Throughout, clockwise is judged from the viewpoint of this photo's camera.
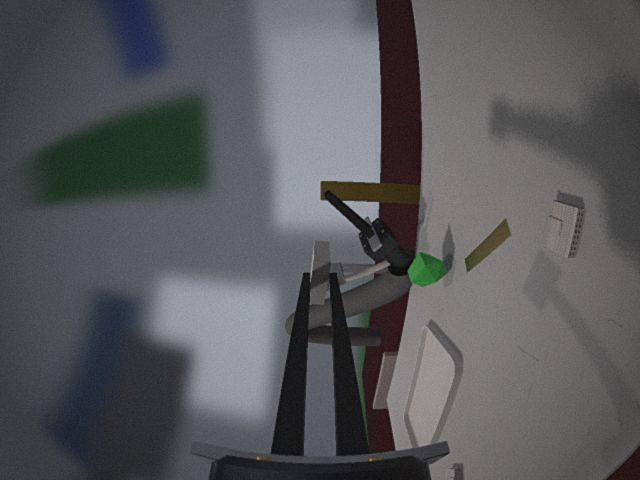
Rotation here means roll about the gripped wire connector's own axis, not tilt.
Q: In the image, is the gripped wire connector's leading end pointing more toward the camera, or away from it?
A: away
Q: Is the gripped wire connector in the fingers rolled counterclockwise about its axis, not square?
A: no
